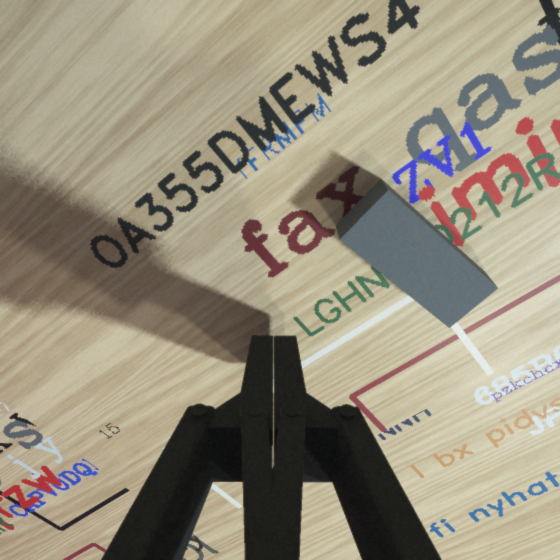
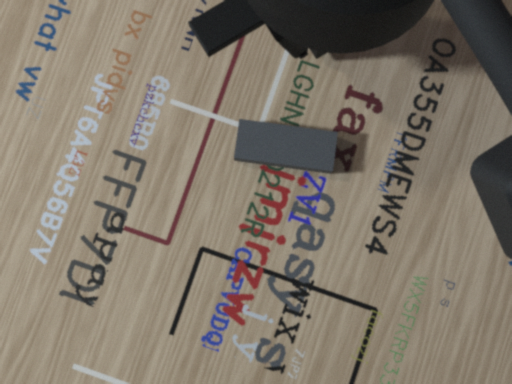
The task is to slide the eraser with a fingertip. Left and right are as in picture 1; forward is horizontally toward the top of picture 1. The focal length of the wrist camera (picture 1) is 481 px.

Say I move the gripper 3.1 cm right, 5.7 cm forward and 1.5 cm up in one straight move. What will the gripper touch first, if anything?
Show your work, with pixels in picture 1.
Path of the gripper's tip: (273, 360) to (387, 227)
Height above the table: 0.6 cm to 2.1 cm
Nothing is in the way.
Answer: Nothing

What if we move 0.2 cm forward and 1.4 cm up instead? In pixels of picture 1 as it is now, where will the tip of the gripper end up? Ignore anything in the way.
(273, 381)

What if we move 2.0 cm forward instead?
(273, 314)

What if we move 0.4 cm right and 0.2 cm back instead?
(285, 365)
